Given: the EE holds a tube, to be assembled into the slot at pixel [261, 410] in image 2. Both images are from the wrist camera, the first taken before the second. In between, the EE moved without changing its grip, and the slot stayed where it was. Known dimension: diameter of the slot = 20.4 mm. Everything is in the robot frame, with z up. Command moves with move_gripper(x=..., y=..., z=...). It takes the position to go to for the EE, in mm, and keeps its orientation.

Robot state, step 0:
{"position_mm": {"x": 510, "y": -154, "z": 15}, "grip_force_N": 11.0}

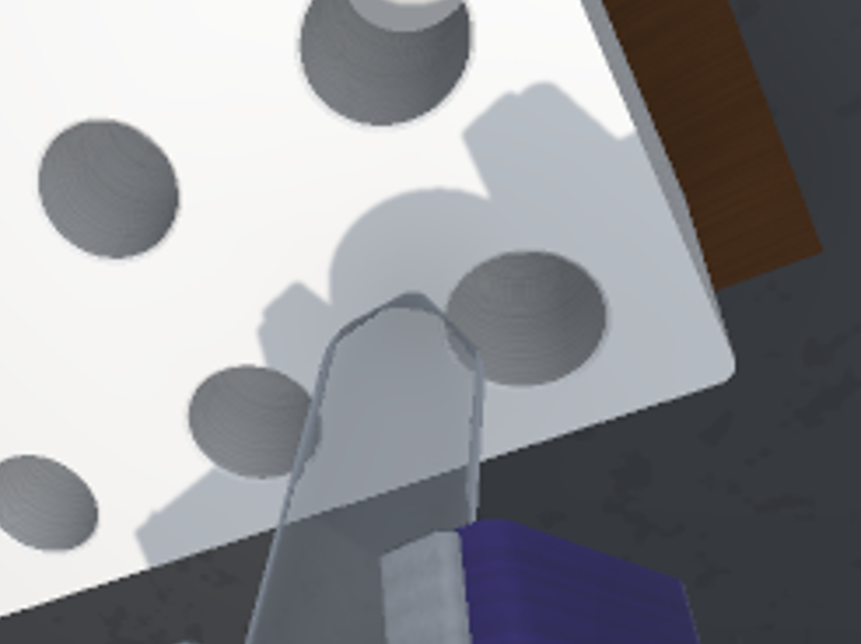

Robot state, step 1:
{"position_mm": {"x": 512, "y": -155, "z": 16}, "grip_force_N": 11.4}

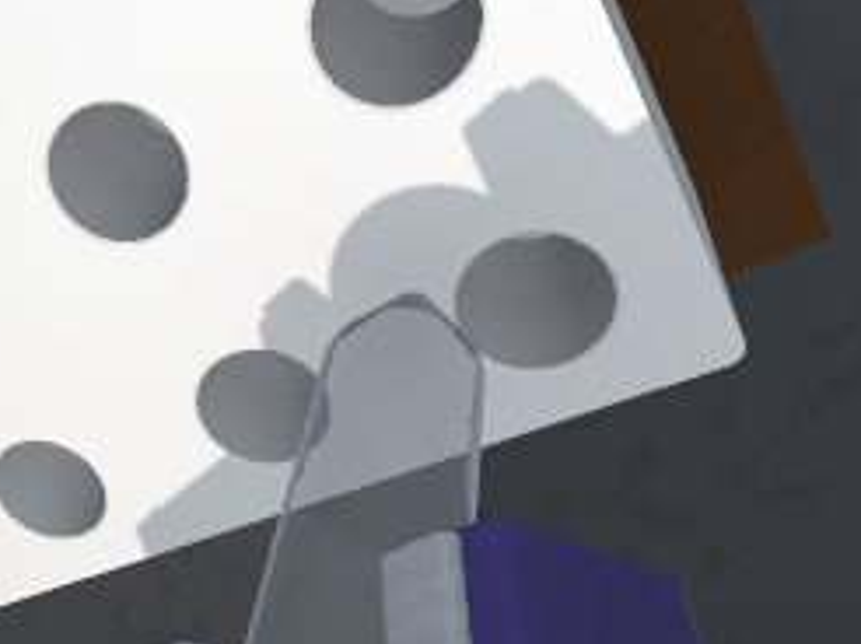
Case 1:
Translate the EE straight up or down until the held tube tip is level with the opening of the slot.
move_gripper(x=512, y=-155, z=13)
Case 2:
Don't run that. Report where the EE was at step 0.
{"x": 510, "y": -154, "z": 15}
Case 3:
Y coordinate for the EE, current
-155 mm
